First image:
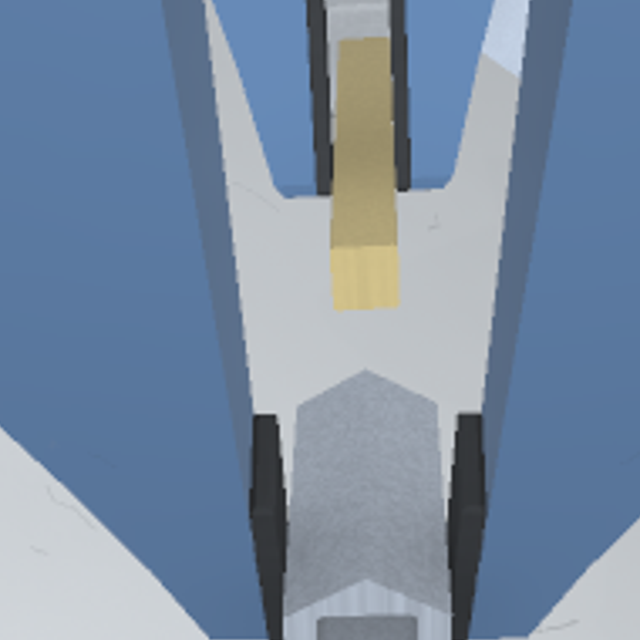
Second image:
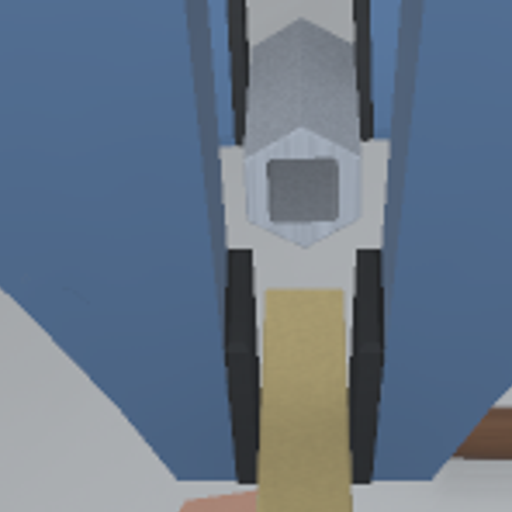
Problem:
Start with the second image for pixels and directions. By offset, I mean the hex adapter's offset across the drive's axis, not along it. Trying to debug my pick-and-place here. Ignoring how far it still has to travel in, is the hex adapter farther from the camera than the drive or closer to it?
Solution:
Farther
